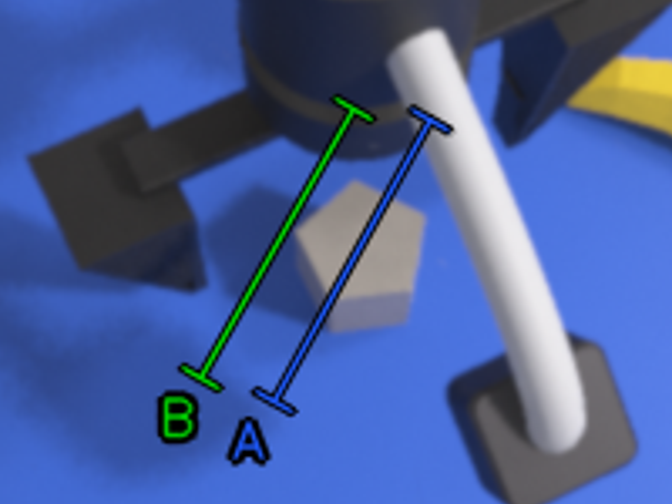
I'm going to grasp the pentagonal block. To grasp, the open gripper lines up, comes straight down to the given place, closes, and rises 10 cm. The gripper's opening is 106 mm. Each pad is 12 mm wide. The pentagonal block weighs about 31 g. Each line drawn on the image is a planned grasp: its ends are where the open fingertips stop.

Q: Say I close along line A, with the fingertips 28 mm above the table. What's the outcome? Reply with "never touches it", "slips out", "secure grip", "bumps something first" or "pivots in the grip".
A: secure grip
